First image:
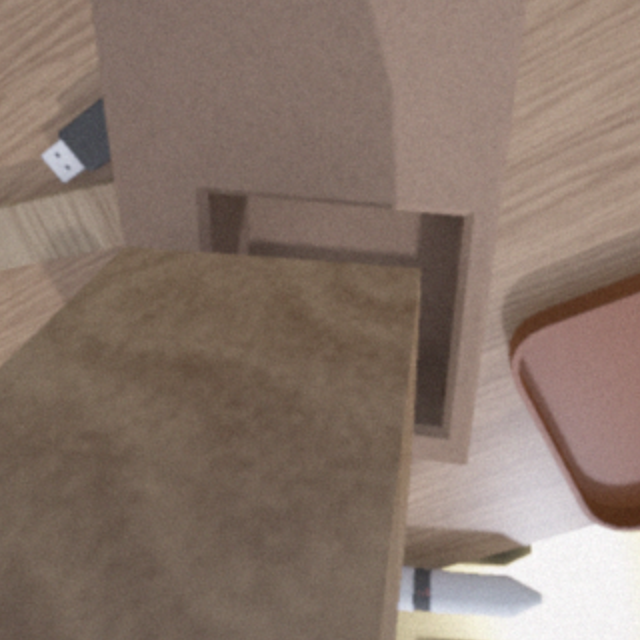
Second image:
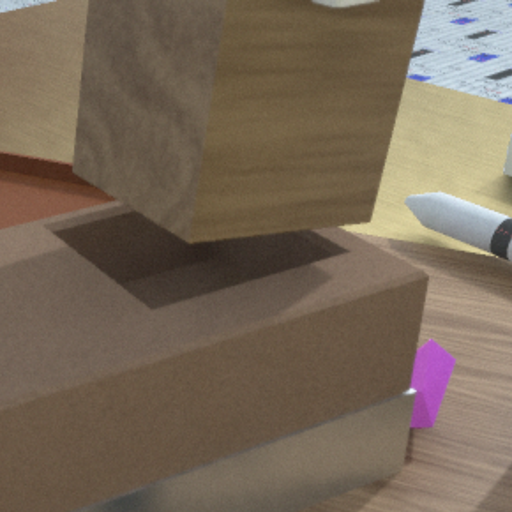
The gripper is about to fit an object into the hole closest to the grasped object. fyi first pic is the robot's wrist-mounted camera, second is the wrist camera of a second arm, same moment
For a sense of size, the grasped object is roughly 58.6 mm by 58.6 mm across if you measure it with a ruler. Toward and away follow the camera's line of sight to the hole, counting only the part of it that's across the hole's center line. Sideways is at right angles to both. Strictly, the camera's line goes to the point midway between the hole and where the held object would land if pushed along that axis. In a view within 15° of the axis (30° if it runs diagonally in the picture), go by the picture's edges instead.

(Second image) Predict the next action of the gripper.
Swing the object's rear end 7° to the left and 5° toward the viewer, pivoting on its leading end. Shift the object 7.0 mm to the left and 4.0 mm away from the viewer. Then guide it straight in.
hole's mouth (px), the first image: (330,321)
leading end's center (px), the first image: (283,366)
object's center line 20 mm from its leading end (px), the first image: (251,446)
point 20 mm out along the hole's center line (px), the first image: (308,374)
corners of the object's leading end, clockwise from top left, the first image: (126,244), (420,267), (411,464), (179,440)
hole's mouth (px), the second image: (189,237)
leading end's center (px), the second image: (216,197)
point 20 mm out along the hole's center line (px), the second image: (191,170)
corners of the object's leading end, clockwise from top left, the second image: (72,173), (238,160), (370,223), (188,244)
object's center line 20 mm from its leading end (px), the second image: (228,124)
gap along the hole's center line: 13.8 mm
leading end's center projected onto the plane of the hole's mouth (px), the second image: (214,243)
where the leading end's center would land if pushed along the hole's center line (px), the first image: (301,330)
